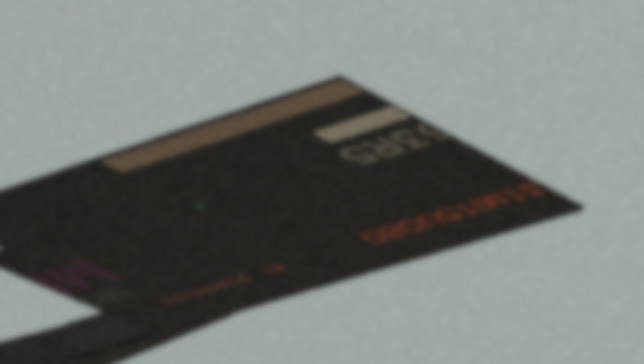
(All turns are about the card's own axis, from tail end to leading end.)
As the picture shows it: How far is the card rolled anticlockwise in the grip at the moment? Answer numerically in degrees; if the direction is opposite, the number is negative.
-5
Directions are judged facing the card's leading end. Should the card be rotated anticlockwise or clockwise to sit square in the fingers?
anticlockwise
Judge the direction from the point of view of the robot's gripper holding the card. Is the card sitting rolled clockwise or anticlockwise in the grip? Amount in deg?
5 degrees anticlockwise
